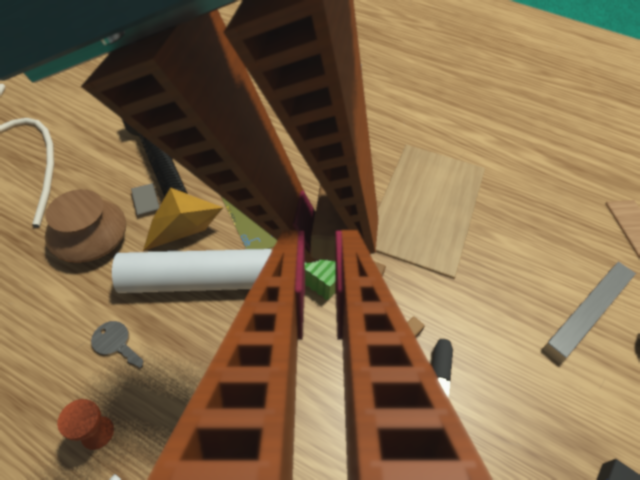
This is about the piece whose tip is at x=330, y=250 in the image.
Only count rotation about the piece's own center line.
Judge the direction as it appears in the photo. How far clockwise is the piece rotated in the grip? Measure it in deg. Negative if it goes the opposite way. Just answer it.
26
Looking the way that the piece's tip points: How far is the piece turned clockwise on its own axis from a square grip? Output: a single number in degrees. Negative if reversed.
-26
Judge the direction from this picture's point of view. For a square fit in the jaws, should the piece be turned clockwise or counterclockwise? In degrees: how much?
Counterclockwise, 26 degrees
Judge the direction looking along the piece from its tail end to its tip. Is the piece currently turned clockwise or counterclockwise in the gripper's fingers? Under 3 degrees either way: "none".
Counterclockwise
